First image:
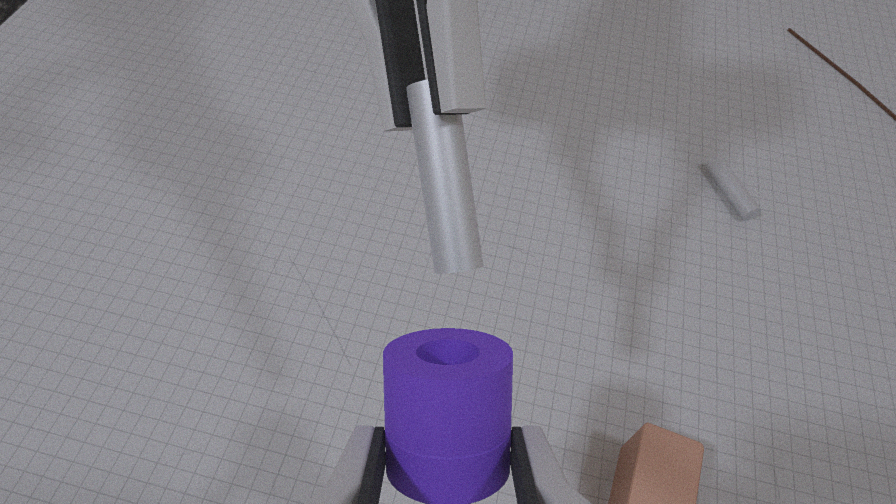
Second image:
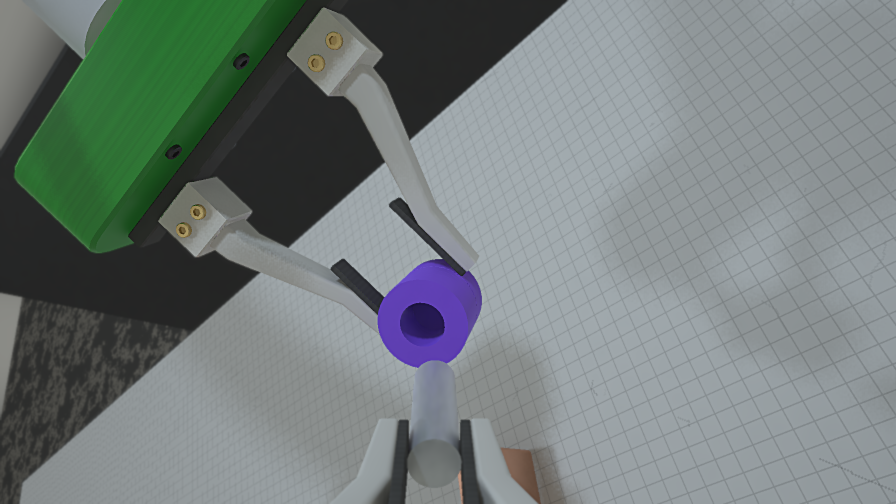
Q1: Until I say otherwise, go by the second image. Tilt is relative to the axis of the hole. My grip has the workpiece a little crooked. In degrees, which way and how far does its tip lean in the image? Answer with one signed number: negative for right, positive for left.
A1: 13°
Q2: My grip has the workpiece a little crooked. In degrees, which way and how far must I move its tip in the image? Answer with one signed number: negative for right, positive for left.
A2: -13°
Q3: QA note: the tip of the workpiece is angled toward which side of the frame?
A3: Left
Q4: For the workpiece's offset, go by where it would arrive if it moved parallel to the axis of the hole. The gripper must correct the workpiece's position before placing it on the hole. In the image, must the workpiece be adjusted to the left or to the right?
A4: To the left
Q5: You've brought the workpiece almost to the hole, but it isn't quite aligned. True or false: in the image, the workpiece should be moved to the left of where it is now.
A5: True
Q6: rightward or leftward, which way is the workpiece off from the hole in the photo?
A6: rightward
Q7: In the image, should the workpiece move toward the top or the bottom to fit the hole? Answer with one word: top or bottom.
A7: top
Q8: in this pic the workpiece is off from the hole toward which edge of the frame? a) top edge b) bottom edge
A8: b
